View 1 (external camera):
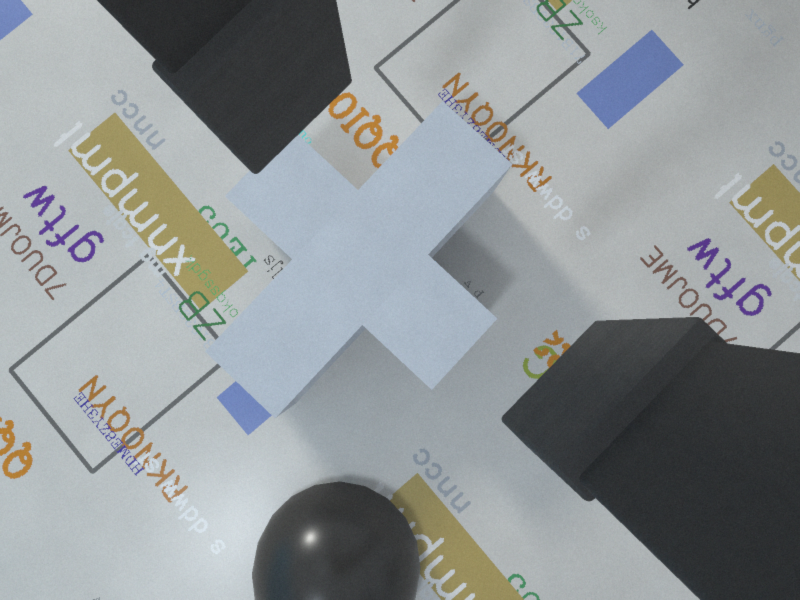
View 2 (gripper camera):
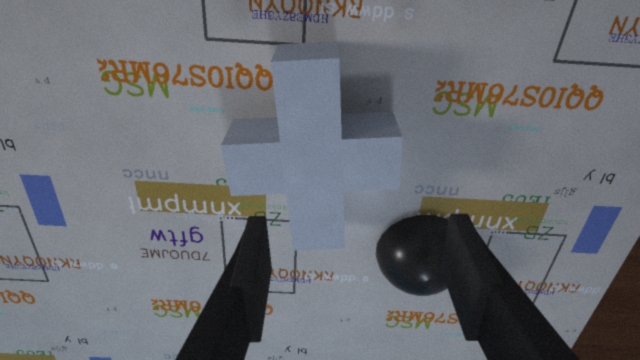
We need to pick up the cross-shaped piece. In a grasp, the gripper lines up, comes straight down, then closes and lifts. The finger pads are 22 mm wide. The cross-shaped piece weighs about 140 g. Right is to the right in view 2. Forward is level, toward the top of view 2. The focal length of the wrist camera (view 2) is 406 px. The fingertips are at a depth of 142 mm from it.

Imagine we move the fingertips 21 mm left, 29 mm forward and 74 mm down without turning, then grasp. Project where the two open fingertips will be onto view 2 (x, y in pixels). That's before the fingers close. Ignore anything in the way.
[237, 92] and [367, 90]

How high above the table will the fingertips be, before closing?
22 mm

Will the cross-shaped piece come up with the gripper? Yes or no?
Yes
